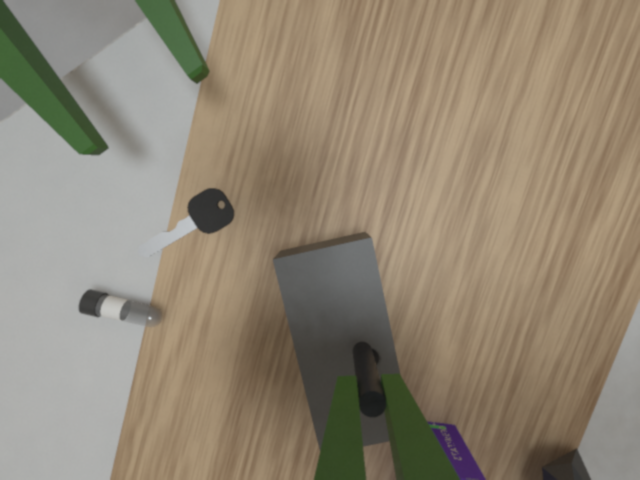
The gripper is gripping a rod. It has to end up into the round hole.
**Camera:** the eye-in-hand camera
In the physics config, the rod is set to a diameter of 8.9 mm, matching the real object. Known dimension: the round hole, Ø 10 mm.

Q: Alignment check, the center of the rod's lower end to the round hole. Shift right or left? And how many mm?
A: 2.0 mm right
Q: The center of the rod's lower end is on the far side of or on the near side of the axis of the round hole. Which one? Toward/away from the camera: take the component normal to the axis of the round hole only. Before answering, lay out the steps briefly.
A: Tip at (362, 351), round hole at (368, 359)
Gap along the axis ≈ 4.3 mm
Pushed straight in, it lands at (361, 347)
Its miss has a component of 13.0 px to the near side
Scale that way ≈ 2.06 px/mm
Offset = 13.0 / 2.06 = 6.3 mm
Final answer: near side
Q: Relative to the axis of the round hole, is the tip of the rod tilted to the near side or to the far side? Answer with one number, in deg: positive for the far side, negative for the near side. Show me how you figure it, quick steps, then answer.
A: Tip at (362, 351)
30 mm back along its center line: (367, 378)
If it were straight, that would be at (369, 383)
The difference has a component of 5.2 px to the near side
At about 2.54 px/mm, that's 5.2 / 2.54 = 2.0 mm
Its back end leans asin(2.0 / 30) = 4° that way, so its tip points to the far side
Final answer: +4
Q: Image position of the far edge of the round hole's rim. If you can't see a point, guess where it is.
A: (371, 368)
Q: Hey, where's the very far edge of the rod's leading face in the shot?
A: (364, 360)
